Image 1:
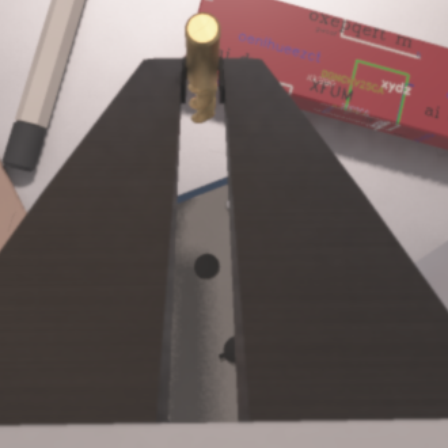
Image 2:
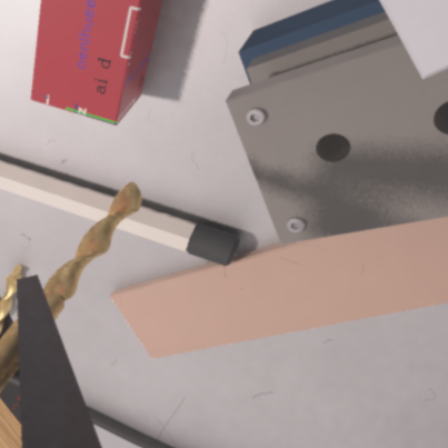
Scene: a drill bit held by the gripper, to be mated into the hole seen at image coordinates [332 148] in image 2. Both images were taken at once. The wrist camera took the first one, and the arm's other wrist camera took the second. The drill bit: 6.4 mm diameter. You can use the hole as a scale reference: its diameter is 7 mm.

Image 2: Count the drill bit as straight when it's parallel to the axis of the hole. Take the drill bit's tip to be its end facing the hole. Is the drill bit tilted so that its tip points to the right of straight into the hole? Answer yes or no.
yes
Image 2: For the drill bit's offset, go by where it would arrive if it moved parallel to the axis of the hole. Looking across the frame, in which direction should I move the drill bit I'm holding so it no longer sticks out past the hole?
To the right.
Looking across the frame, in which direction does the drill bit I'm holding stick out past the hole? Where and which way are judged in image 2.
To the left.
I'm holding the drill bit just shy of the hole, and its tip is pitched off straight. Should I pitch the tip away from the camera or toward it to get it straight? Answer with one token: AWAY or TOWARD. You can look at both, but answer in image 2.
AWAY
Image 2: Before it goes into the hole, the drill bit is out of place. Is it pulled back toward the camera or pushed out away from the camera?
Pushed out
